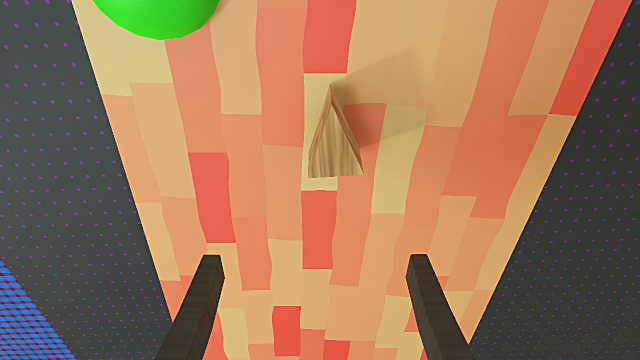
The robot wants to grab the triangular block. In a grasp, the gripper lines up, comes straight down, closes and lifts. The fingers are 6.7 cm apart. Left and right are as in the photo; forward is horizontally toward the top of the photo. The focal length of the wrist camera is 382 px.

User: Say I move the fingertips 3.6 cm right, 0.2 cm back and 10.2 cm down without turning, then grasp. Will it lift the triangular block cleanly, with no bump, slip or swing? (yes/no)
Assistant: no
